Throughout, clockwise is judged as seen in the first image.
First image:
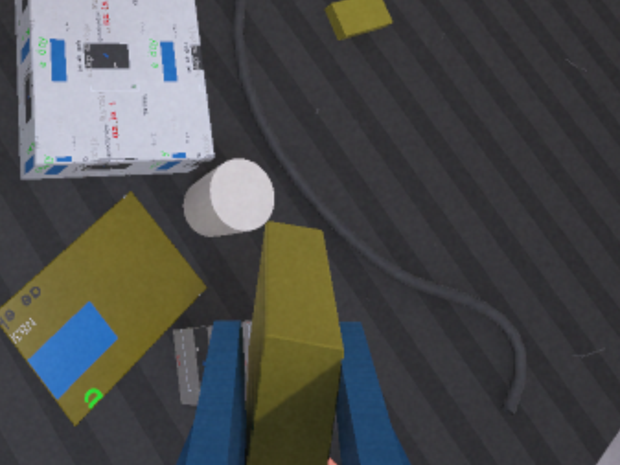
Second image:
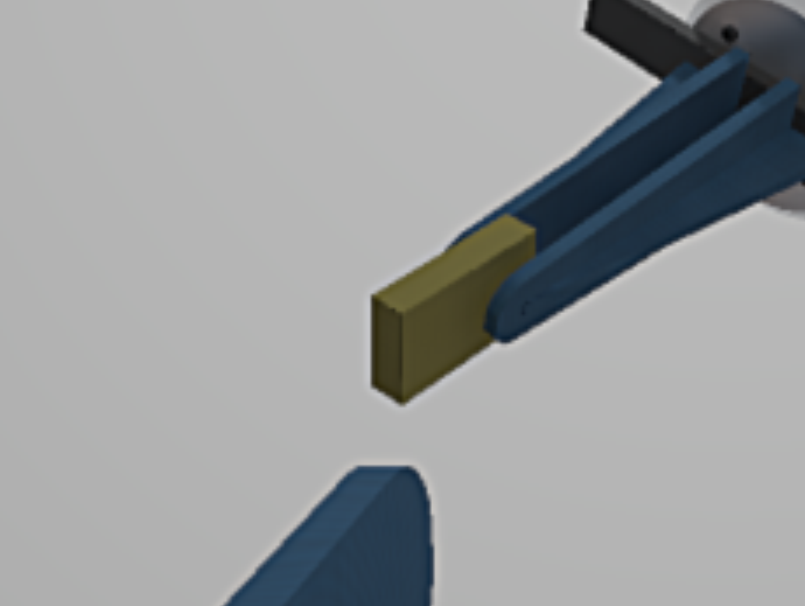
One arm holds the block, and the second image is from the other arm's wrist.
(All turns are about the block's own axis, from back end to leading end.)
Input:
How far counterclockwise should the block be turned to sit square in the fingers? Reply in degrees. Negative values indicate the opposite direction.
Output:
10

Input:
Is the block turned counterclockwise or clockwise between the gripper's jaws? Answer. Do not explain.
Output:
clockwise
